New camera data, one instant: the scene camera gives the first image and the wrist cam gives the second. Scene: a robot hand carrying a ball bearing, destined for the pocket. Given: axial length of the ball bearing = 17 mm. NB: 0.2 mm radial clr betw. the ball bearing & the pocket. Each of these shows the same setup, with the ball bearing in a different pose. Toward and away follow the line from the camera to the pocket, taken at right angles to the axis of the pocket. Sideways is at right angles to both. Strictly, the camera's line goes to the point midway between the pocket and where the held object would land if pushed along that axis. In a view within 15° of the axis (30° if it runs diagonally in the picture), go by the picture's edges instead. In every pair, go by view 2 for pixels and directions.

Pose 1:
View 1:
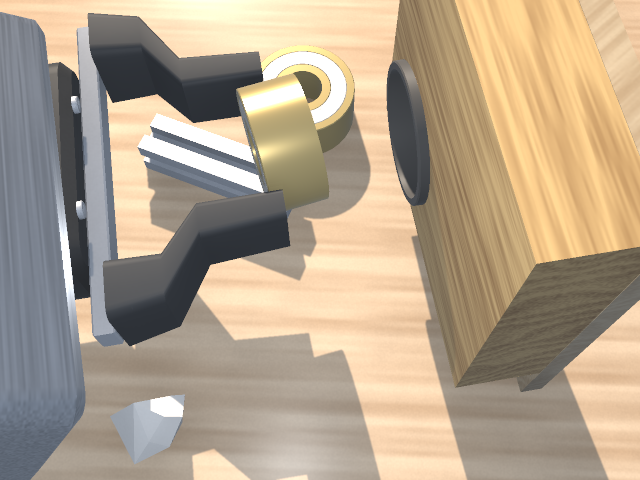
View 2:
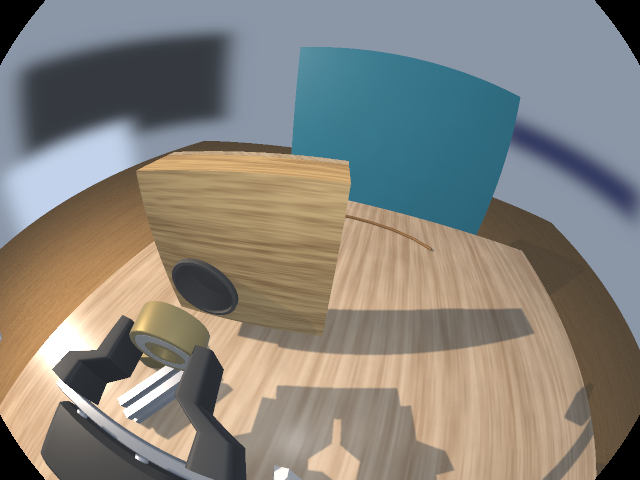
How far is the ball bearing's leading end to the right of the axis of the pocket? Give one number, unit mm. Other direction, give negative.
-3.4

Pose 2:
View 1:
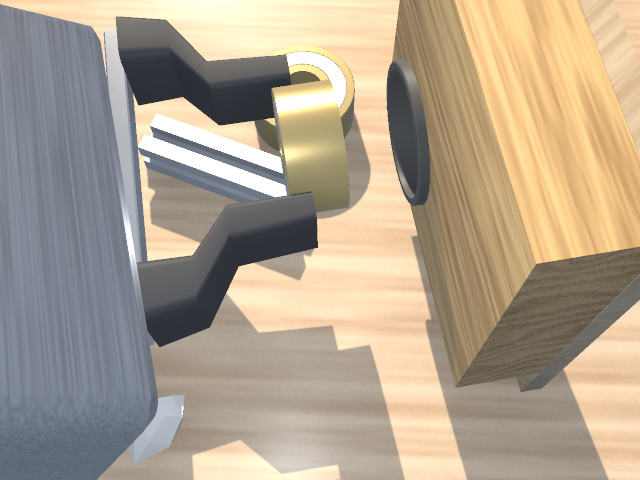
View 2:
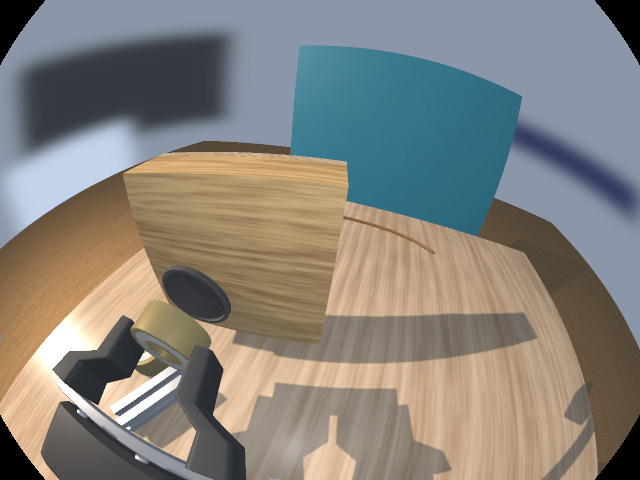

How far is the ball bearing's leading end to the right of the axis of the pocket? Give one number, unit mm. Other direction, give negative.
0.0

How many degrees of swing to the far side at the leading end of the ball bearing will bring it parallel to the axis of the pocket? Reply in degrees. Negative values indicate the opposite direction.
0.0

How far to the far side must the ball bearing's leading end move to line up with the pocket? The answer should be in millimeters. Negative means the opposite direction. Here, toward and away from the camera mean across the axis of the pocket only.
0.0

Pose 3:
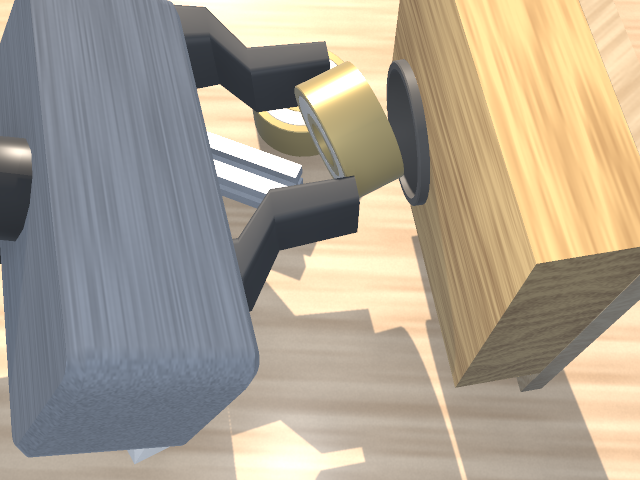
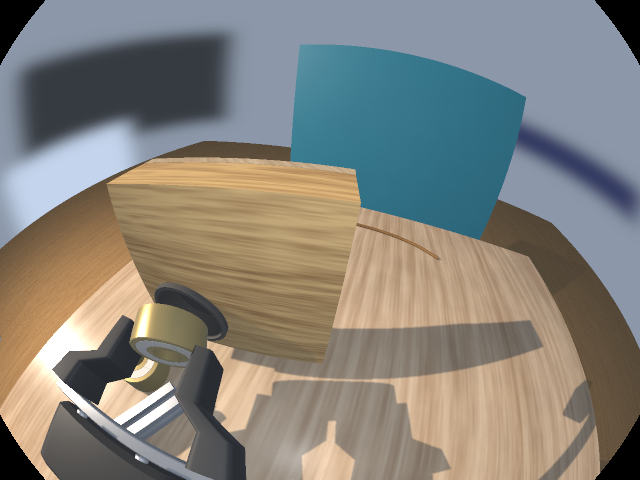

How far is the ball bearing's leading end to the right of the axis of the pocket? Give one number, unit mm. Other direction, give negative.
-5.3

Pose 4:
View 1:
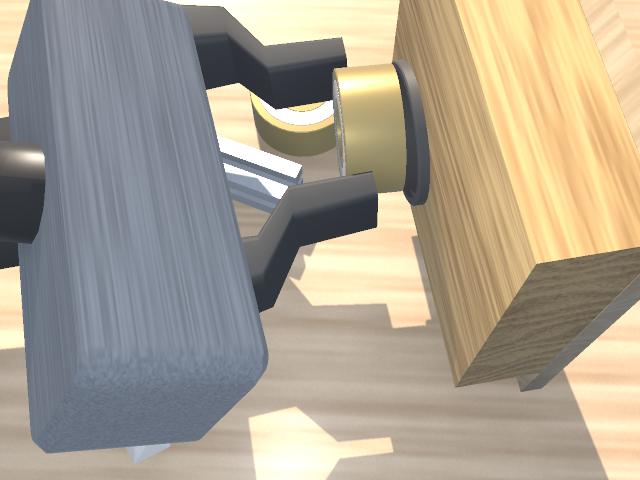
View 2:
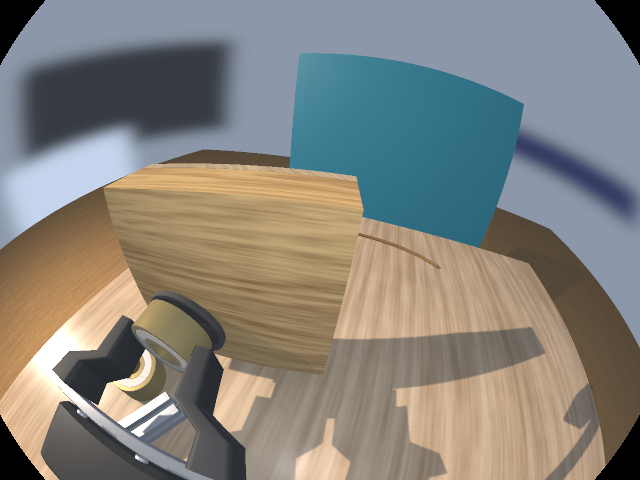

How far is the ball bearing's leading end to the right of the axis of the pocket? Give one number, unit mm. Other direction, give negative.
-2.1

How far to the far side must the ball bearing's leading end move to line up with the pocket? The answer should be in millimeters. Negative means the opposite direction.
-1.9
